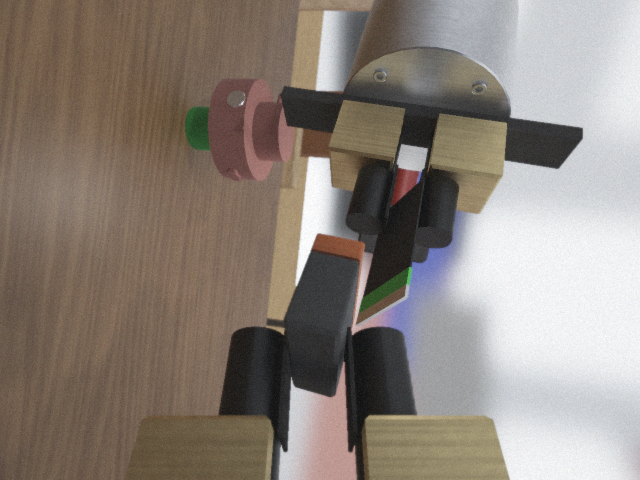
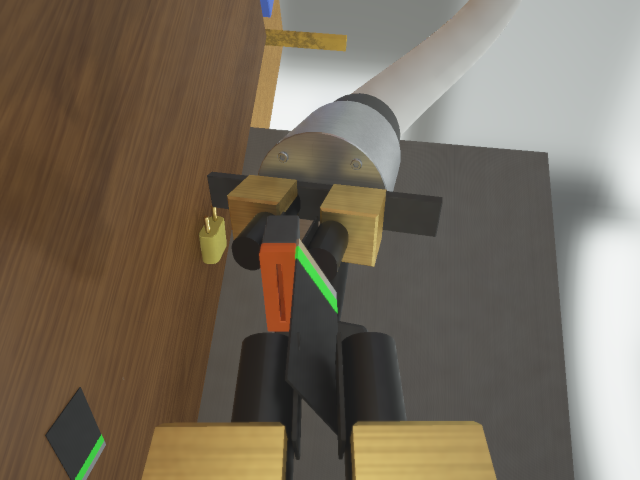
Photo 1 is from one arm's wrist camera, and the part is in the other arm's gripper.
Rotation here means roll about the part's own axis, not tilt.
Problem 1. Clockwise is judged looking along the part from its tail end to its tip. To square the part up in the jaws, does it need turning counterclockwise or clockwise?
clockwise
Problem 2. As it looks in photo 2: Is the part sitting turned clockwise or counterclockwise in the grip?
counterclockwise
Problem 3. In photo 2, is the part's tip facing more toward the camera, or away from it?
away
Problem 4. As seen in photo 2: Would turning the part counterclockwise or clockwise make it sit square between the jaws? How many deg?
29° clockwise
